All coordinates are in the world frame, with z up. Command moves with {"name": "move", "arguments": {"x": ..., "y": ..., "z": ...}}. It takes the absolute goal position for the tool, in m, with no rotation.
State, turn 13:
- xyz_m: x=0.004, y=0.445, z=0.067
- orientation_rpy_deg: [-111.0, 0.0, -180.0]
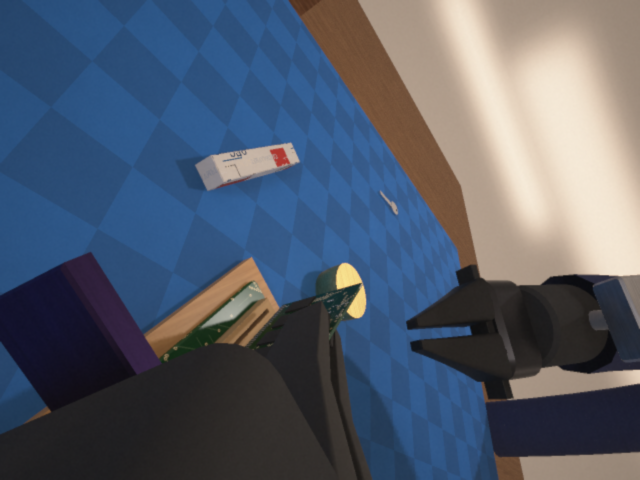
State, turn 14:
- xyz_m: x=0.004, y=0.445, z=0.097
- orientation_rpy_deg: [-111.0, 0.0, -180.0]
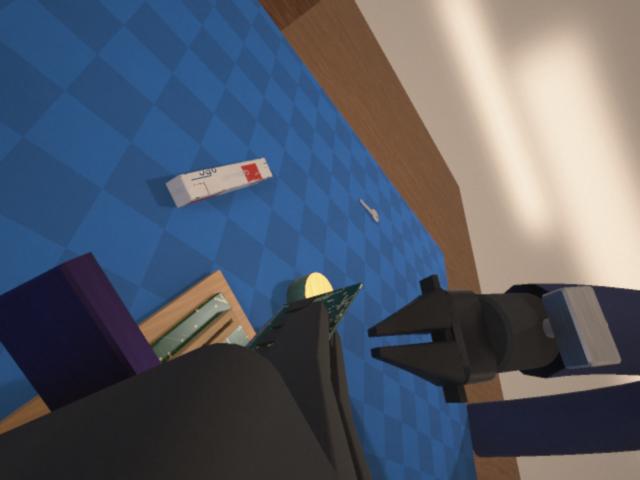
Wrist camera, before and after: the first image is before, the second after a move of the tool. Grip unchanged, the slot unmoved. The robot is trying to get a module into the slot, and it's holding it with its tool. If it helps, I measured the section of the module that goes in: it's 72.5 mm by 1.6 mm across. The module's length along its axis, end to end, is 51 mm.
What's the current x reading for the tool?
0.004

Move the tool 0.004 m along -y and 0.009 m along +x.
{"name": "move", "arguments": {"x": 0.013, "y": 0.441, "z": 0.097}}

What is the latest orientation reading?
[-111.0, 0.0, -180.0]
